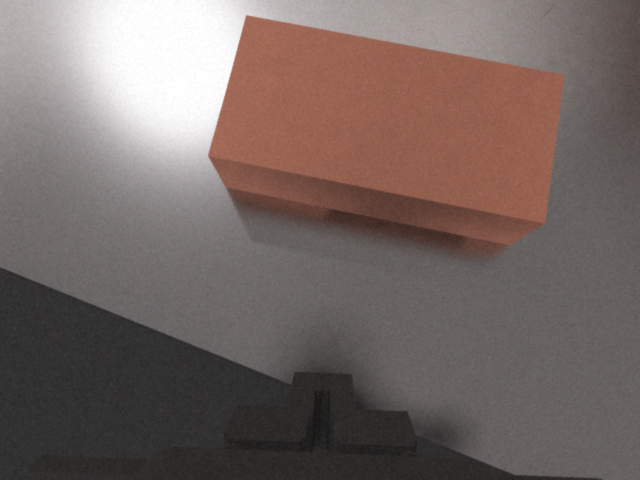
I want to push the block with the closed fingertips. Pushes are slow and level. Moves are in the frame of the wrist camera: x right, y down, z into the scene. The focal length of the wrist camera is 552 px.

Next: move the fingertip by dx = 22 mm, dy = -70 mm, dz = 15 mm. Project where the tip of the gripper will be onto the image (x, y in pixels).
(392, 165)

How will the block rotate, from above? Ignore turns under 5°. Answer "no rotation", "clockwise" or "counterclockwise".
counterclockwise
